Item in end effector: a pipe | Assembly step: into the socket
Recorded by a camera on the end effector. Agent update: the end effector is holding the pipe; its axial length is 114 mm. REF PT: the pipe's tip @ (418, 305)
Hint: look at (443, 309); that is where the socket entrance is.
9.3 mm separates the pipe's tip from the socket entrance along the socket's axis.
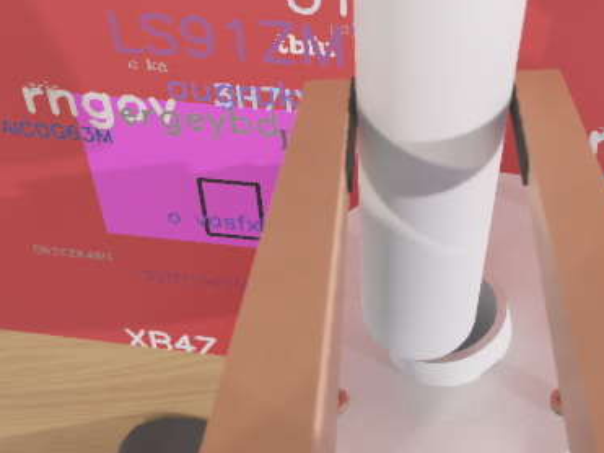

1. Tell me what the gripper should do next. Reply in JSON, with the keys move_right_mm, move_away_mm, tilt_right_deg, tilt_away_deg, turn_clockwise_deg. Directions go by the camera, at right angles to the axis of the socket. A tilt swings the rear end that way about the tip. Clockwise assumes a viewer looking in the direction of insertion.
{"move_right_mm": 4.6, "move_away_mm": 6.1, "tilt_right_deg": -10, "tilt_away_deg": 13, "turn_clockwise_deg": 0}
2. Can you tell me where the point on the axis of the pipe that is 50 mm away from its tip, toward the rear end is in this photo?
(430, 127)
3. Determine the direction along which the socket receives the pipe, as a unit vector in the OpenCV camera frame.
[0.20, 0.85, 0.49]
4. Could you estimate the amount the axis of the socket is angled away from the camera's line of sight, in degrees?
42°
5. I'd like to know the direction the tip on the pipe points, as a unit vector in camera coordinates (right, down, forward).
[-0.01, 0.75, 0.67]
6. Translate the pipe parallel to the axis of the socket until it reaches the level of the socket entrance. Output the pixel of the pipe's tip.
(427, 337)
